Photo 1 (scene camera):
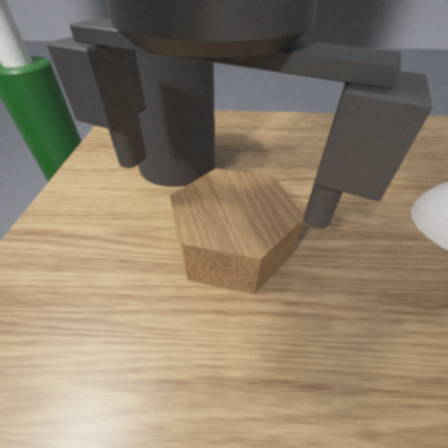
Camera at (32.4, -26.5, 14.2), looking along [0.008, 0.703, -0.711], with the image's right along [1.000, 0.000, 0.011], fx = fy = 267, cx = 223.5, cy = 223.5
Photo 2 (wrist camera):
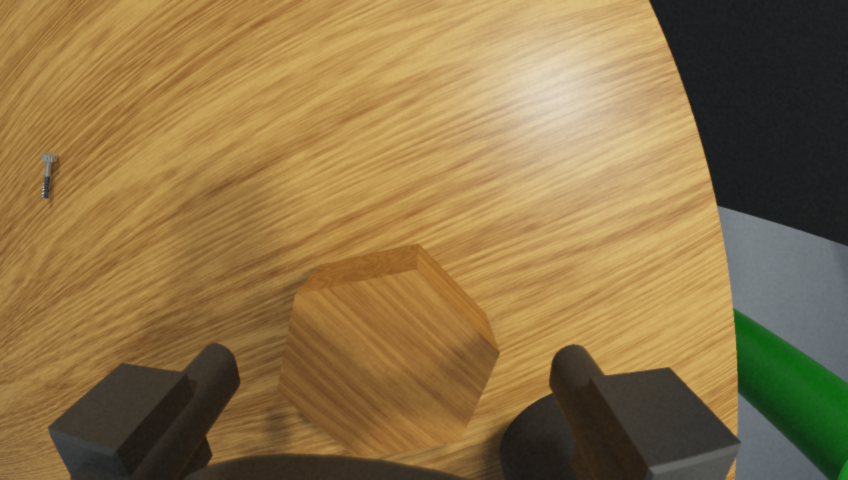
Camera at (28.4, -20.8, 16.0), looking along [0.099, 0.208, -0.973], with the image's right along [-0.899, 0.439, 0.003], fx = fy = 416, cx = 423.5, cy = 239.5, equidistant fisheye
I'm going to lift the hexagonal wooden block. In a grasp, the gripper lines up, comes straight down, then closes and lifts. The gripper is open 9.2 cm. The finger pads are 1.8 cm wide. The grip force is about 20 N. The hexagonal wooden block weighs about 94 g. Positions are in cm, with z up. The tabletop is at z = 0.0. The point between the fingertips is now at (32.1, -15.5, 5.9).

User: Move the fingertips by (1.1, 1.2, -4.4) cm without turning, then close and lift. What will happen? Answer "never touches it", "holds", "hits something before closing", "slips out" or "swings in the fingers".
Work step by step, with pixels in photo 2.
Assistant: Open fingertips: (277, 345) and (504, 346)
Their height above the table: 1.5 cm
Way in: clear.
The fingers overlap it by 2.0 cm from their tips.
Width at the pads: 7.9 cm
Once gripped, the pads press on it about 10° from head-on.
Weight: about 94 g
Center of mass: (386, 353), 0.1 cm horizontally from the middle of where it's gripped
The pads can hold that.
Answer: holds
